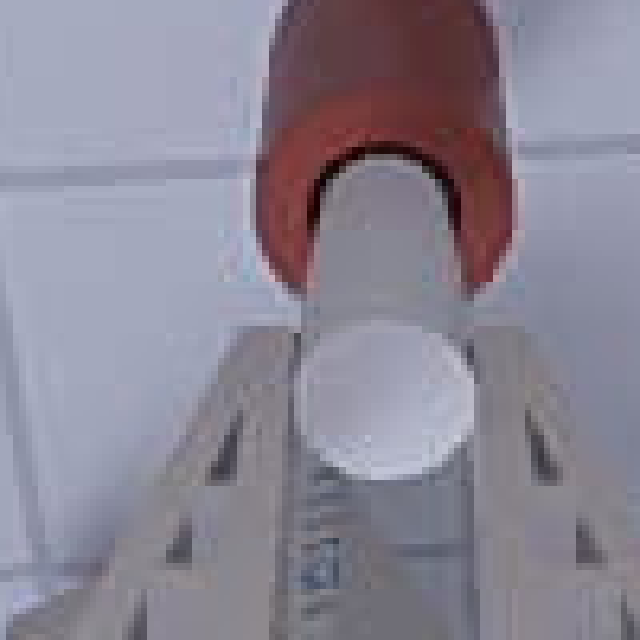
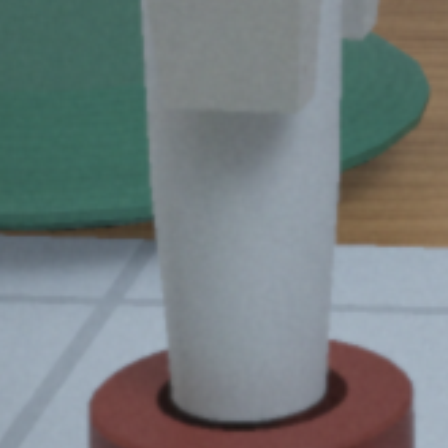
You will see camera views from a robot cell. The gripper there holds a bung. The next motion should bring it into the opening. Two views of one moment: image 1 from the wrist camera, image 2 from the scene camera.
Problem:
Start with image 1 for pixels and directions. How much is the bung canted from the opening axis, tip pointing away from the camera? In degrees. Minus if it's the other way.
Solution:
0
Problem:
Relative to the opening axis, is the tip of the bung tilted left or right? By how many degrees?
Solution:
0°
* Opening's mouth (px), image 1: [384, 213]
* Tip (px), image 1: [384, 212]
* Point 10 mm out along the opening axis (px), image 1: [384, 263]
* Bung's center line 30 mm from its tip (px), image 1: [384, 376]
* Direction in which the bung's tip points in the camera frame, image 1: [0.00, -0.51, 0.86]
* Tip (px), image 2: [249, 390]
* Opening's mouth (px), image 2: [252, 392]
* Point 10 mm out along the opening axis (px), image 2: [250, 269]
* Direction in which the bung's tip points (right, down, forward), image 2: [-0.03, 0.97, 0.22]
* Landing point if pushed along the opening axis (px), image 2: [249, 392]
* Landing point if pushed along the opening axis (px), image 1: [384, 211]
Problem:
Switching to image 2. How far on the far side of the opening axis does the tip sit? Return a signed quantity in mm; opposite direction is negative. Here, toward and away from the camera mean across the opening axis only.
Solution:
0.1
